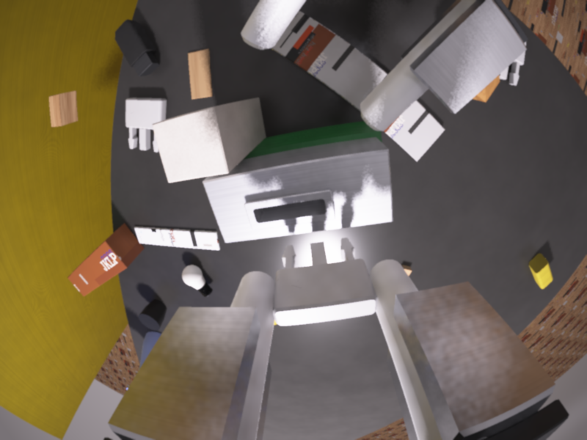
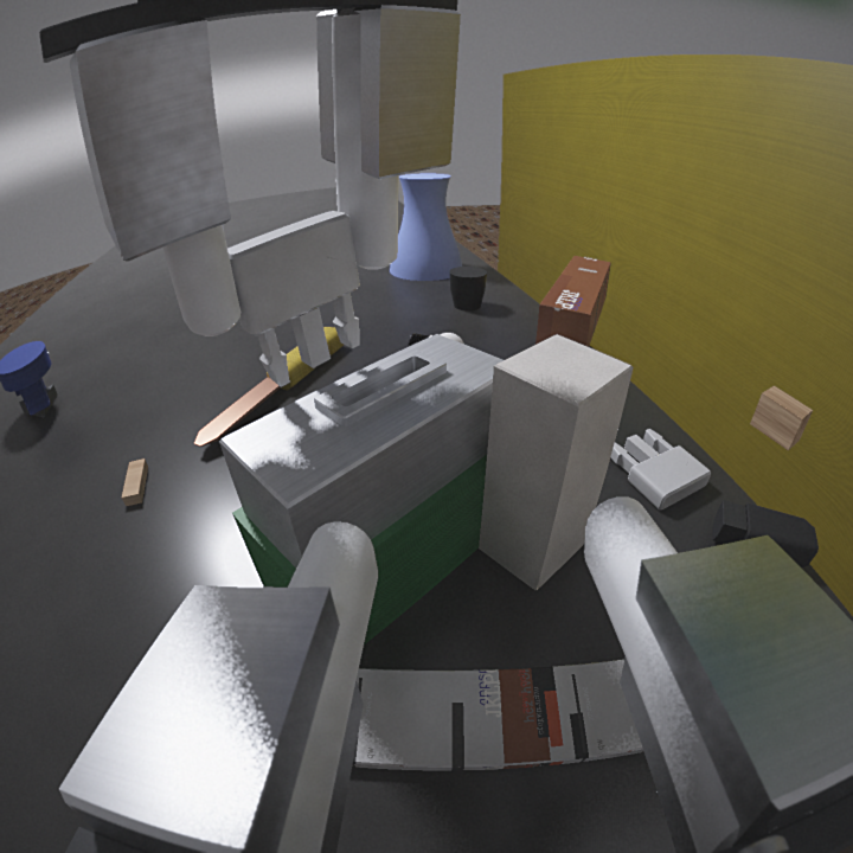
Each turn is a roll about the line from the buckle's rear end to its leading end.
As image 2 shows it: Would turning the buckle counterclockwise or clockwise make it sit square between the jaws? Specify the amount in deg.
Clockwise, 2.5°
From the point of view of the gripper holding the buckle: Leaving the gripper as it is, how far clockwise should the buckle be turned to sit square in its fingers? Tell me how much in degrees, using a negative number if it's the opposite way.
2.5
